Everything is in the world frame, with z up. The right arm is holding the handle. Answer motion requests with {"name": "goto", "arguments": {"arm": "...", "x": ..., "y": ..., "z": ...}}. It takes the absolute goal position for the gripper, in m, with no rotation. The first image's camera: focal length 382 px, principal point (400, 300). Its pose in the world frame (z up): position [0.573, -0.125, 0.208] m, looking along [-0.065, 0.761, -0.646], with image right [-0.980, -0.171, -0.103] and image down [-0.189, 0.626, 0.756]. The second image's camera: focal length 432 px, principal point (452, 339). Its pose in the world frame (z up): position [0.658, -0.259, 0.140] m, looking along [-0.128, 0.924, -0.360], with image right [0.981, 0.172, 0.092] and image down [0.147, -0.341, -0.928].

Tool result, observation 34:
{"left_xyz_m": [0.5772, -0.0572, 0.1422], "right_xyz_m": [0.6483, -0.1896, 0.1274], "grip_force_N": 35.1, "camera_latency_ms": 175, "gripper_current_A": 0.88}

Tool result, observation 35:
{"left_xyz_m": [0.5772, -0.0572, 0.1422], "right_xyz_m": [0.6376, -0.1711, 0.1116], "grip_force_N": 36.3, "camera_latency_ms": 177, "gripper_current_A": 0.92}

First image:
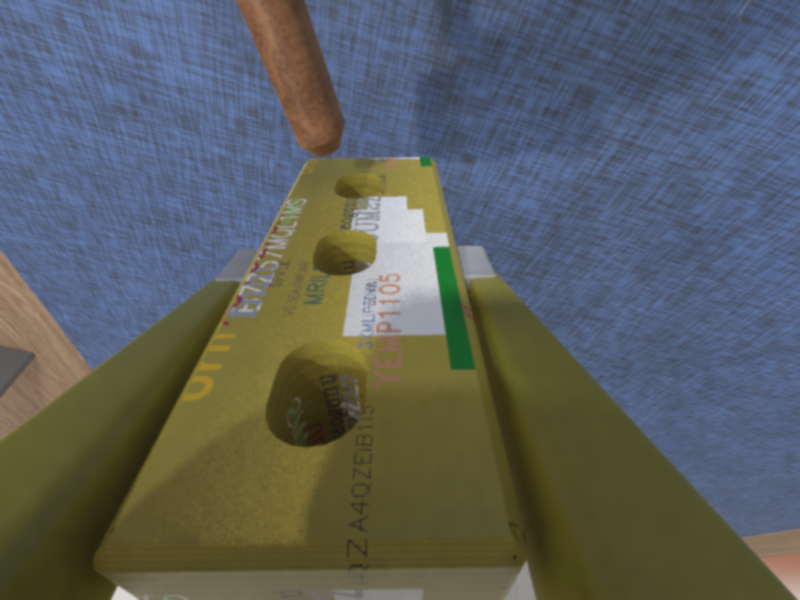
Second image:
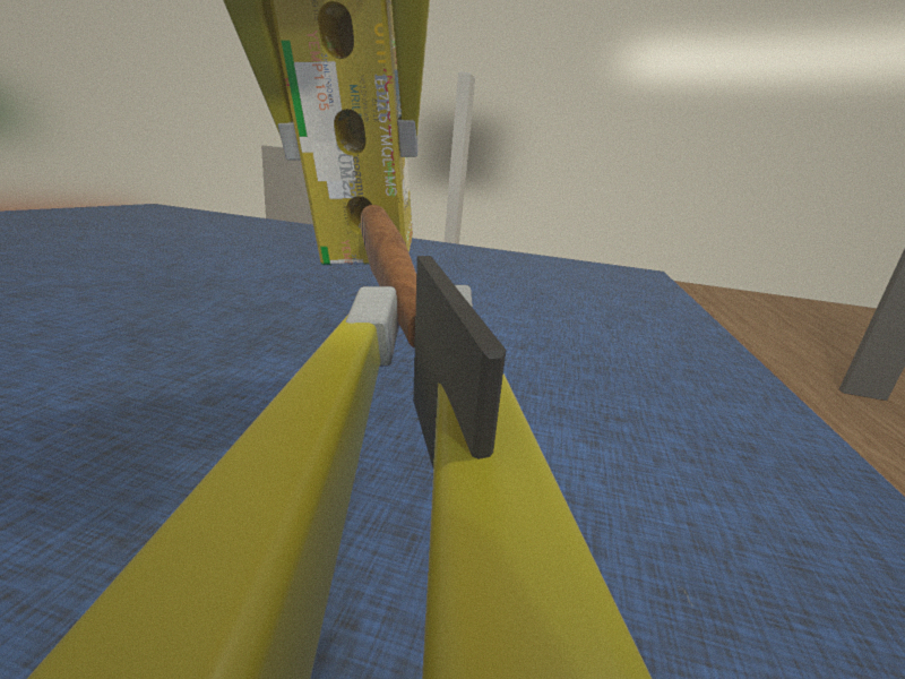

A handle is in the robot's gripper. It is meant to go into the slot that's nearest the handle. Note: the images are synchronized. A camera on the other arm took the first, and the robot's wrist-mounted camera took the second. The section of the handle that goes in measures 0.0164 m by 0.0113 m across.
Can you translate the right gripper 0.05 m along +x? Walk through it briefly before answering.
Now at [0.6376, -0.1711, 0.1116]
Move by [0.0500, 0.0000, 0.0000]
x: 0.6376 + 0.0500 = 0.6876
y: -0.1711 + 0.0000 = -0.1711
z: 0.1116 + 0.0000 = 0.1116
Answer: {"name": "goto", "arguments": {"arm": "right", "x": 0.6876, "y": -0.1711, "z": 0.1116}}

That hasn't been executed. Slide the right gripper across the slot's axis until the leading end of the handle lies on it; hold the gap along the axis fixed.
{"name": "goto", "arguments": {"arm": "right", "x": 0.6306, "y": -0.1724, "z": 0.1110}}

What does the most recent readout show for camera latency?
177 ms
